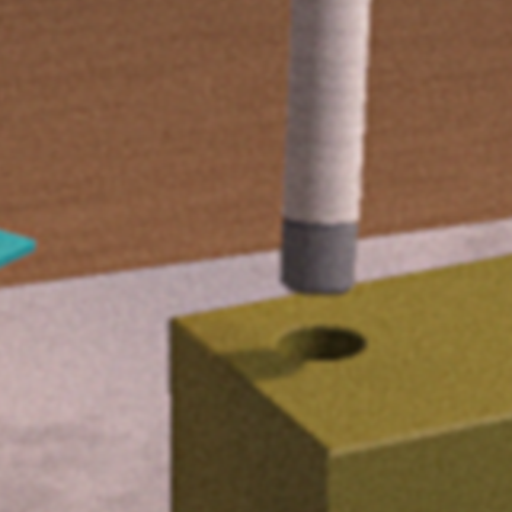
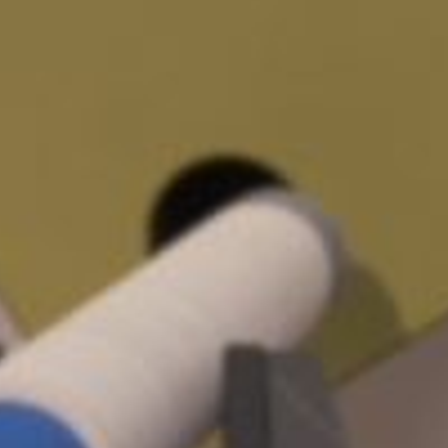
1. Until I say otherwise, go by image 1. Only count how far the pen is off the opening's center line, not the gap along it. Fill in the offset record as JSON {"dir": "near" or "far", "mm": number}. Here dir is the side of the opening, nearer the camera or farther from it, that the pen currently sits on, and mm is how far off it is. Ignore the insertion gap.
{"dir": "near", "mm": 3.4}
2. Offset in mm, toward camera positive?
3.4 mm
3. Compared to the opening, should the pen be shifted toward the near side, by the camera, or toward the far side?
Toward the far side, 3.4 mm.
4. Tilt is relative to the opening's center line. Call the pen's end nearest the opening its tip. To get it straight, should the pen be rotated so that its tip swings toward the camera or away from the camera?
Away from the camera
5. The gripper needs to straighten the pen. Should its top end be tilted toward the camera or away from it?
toward
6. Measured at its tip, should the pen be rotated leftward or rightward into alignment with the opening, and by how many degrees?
Rightward, 2°
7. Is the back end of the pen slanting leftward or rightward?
It slants rightward.
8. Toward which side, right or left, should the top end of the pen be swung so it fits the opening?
left
